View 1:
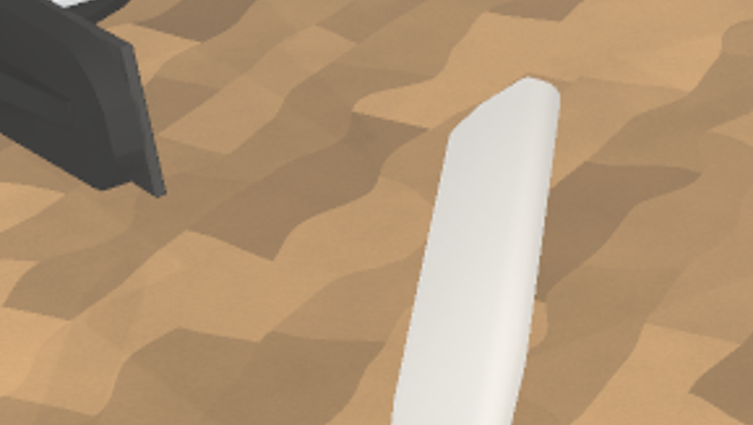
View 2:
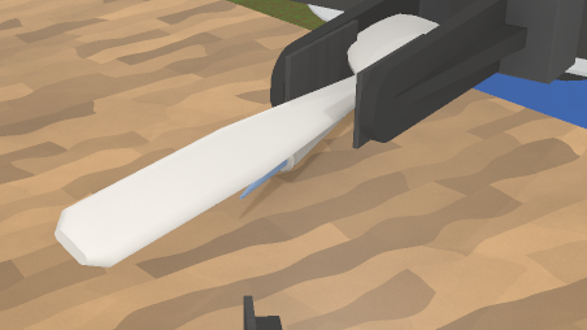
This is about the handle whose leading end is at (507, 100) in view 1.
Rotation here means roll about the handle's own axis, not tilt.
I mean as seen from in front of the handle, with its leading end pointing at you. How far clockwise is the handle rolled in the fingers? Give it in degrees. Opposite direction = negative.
30

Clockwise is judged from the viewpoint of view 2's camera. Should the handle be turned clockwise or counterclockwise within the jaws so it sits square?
Counterclockwise

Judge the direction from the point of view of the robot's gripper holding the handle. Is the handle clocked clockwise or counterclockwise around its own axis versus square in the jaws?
Counterclockwise
